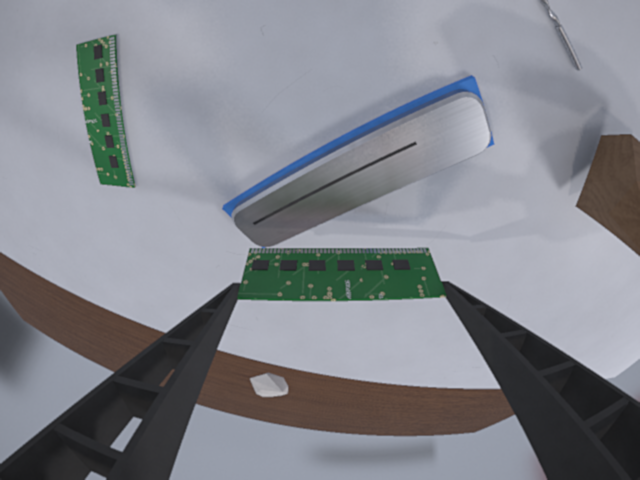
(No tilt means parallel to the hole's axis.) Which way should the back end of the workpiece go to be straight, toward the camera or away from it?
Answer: Away from the camera, by 3.1°.
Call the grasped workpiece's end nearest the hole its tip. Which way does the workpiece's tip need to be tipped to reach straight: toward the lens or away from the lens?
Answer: Toward the lens, by 3.1°.
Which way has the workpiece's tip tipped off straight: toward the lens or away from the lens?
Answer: Away from the lens, by 3.1°.
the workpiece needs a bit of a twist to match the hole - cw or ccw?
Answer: ccw
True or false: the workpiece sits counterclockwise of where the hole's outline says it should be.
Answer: False.
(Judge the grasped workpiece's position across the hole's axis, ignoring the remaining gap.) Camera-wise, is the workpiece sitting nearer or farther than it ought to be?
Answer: farther
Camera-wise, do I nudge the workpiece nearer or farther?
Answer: nearer
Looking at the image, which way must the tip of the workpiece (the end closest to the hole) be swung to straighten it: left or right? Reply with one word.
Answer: right
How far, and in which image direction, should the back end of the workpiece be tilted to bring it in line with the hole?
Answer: 1.8° to the left
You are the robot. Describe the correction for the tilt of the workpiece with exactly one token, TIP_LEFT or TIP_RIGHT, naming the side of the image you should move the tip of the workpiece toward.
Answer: TIP_RIGHT
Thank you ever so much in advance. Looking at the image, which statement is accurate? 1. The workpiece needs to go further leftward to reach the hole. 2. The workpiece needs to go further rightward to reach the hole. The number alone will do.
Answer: 1
